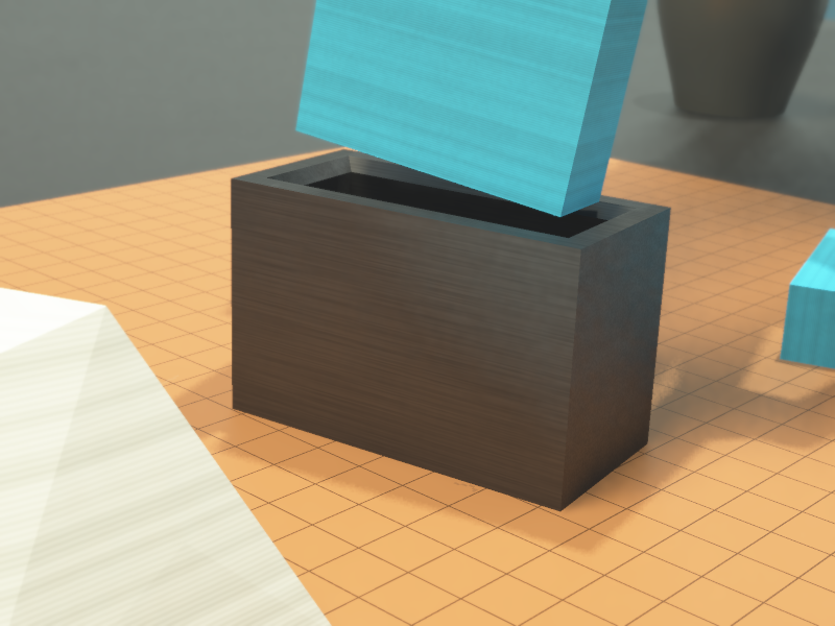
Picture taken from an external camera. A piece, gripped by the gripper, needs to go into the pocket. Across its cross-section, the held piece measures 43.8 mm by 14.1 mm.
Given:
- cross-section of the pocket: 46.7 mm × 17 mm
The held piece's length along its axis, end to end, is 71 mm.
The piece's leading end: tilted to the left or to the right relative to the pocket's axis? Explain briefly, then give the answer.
Leading end at [445, 165]
20 mm back along its center line: [472, 30]
If it were straight, that would be at [451, 27]
The difference has a component of 21.1 px to the right
At about 7.07 px/mm, that's 21.1 / 7.07 = 3.0 mm
Its top leans asin(3.0 / 20) = 9° that way, so its leading end points to the left
Answer: left
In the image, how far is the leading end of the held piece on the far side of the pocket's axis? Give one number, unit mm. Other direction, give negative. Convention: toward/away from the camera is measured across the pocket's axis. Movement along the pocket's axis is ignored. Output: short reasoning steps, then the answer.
Leading end at [445, 165], pocket at [447, 192]
Gap along the axis ≈ 3.6 mm
Pushed straight in, it lands at [444, 189]
Its miss has a component of 2.6 px further from the camera
Scale that way ≈ 1.61 px/mm
Offset = 2.6 / 1.61 = 1.6 mm
Answer: +1.6
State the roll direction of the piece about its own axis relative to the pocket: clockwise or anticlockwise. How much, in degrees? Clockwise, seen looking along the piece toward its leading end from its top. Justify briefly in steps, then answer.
Across its leading end, its midline runs from [321, 125] to [580, 209]
Matched to the pocket, that would run from [327, 124] to [575, 210]
So it's rolled about 4° anticlockwise
Answer: anticlockwise, 4°
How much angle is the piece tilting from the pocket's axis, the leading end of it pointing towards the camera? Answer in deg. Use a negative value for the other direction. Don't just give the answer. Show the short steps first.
If it were straight, the piece would be seen about 77° from end-on
It's seen about 76° from end-on
Its top leans 77 - 76 = 1° nearer to the camera, so its leading end points further from the camera
Answer: -1
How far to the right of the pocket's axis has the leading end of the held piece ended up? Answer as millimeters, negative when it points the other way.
-0.4
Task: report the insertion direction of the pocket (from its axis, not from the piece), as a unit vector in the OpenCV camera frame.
[-0.04, 0.95, 0.32]
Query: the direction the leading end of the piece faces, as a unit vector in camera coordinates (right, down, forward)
[-0.18, 0.92, 0.34]
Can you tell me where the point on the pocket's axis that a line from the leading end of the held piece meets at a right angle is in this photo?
[448, 168]
